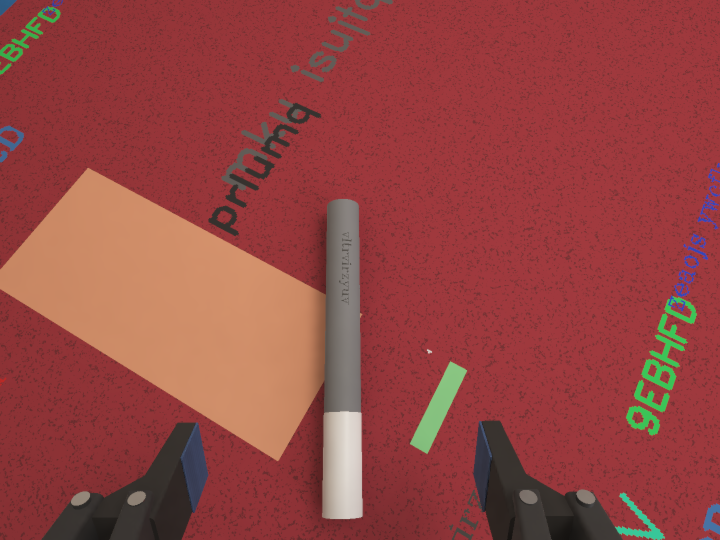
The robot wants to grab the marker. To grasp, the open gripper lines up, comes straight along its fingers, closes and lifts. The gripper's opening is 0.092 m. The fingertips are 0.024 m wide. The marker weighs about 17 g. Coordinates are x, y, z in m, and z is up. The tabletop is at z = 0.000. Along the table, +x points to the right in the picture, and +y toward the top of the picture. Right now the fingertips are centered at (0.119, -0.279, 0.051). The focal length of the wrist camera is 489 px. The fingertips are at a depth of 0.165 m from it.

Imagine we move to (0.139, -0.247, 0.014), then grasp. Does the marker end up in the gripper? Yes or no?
Yes

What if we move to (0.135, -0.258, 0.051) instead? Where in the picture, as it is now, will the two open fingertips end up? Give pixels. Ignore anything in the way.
(255, 387) and (517, 385)

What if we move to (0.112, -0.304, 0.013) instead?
(208, 518) and (442, 517)

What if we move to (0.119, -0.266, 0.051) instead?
(207, 411) and (472, 410)

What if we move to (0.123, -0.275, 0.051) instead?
(216, 438) and (486, 437)
